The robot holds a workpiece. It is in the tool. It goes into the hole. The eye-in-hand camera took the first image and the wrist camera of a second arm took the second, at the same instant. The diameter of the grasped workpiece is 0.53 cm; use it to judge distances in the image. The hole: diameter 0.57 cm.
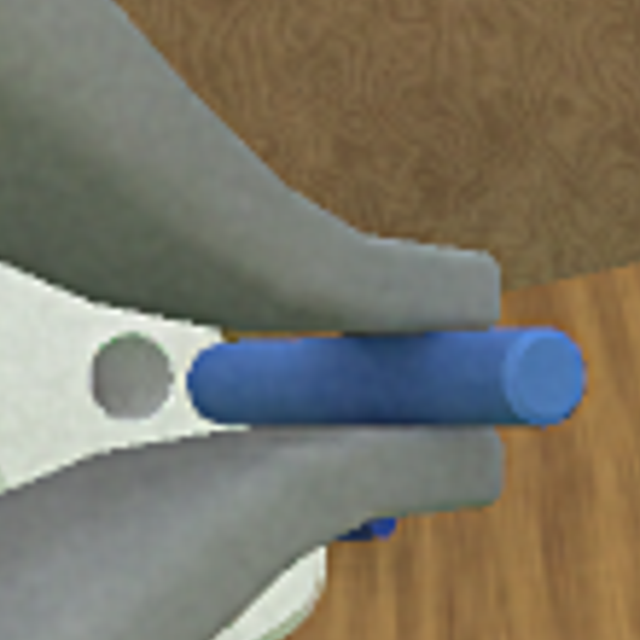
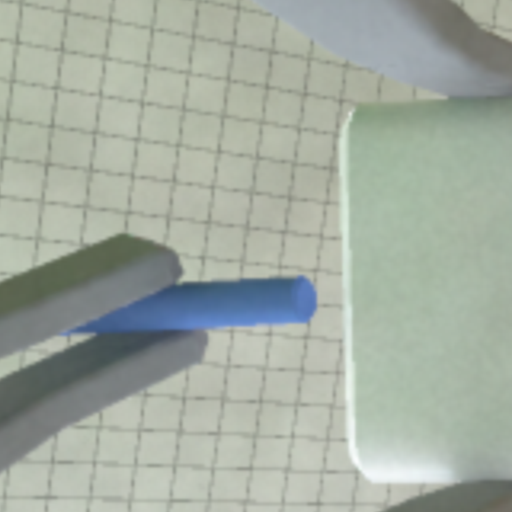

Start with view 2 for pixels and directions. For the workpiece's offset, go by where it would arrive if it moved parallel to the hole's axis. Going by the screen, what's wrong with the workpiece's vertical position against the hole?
It's high
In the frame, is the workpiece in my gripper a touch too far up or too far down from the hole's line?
up
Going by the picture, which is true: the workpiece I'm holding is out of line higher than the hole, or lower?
higher
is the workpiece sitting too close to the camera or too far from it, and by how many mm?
too far from the camera, 1 mm
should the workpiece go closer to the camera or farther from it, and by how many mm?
closer to the camera, 1 mm
